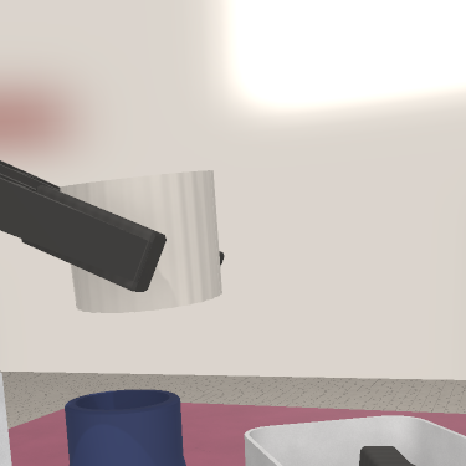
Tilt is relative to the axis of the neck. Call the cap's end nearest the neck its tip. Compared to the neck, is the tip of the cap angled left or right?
Right.
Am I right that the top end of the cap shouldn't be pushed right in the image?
No
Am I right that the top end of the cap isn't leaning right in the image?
Yes
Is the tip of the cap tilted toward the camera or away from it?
away
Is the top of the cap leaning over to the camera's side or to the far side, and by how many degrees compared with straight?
To the camera's side, 5.3 degrees.
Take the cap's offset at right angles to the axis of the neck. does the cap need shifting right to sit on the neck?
no
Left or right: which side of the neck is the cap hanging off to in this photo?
right
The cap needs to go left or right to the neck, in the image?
Left
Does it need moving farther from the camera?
Yes.
